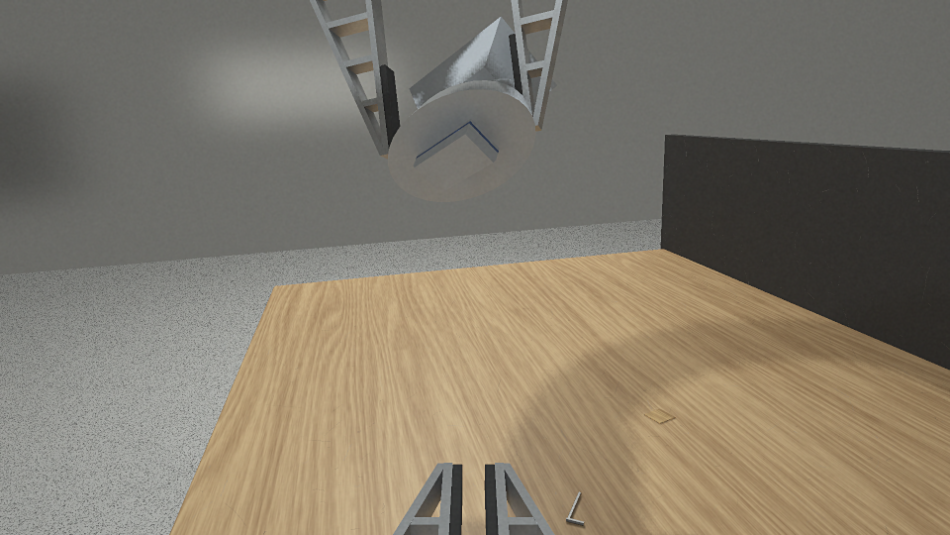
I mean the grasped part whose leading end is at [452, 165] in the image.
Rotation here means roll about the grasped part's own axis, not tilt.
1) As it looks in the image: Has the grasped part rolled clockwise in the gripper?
no
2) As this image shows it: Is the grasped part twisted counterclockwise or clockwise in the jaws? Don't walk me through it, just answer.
counterclockwise
